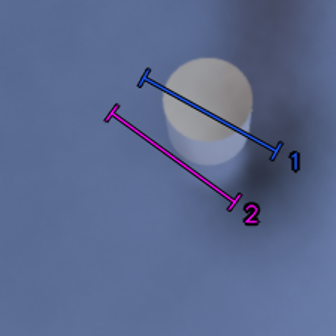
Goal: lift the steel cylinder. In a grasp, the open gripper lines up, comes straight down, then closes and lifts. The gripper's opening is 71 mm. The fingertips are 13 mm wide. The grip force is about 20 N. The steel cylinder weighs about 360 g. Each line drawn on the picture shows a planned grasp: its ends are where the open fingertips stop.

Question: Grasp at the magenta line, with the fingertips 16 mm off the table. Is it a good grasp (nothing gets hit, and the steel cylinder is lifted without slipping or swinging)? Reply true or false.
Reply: false
